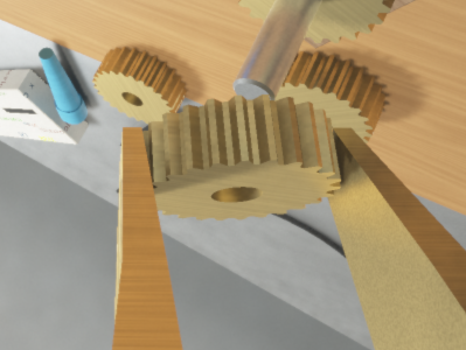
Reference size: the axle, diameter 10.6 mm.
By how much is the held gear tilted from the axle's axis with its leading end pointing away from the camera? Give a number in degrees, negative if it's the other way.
1.0
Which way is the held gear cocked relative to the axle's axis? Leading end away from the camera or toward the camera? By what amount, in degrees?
1.0° away
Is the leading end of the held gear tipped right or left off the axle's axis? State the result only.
Left
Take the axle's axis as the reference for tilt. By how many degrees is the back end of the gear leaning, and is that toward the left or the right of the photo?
28.3°, toward the right.
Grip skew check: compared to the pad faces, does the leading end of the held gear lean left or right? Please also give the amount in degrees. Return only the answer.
0.0°
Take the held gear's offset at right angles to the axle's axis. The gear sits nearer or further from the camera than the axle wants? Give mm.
Nearer, 5.5 mm.
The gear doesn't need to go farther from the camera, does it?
Yes, it does.
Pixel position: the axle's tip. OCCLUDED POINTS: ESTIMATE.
(252, 94)
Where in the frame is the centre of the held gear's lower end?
(230, 137)
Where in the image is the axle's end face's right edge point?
(270, 102)
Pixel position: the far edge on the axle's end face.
(248, 102)
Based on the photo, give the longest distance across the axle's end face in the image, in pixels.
38
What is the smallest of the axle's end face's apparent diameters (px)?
19
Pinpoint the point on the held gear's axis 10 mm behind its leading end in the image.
(235, 179)
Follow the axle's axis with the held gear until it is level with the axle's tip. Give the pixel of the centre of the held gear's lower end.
(257, 83)
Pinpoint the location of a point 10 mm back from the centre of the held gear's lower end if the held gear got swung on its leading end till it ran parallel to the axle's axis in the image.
(212, 174)
